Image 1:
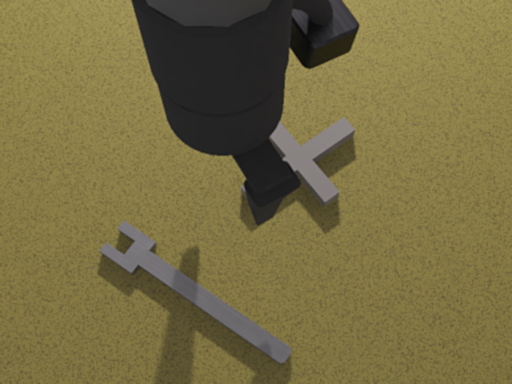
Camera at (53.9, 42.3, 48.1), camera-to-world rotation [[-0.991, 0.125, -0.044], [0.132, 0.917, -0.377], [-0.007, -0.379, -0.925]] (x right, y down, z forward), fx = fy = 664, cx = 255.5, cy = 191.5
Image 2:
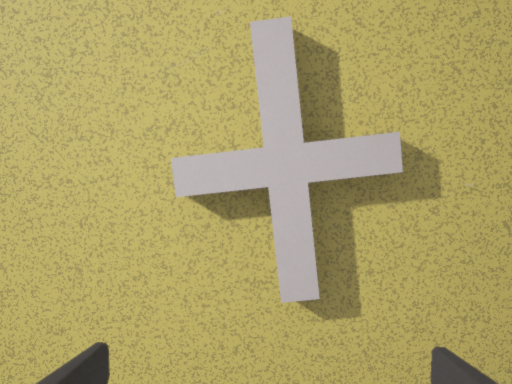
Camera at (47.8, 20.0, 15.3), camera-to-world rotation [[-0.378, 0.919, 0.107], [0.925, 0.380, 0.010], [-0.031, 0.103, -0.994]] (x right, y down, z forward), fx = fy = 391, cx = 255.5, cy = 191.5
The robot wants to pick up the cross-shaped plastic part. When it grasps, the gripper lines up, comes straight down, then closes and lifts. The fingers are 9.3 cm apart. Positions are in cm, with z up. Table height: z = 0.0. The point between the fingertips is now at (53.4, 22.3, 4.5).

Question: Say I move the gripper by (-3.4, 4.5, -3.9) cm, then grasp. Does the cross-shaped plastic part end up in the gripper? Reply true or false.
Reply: false
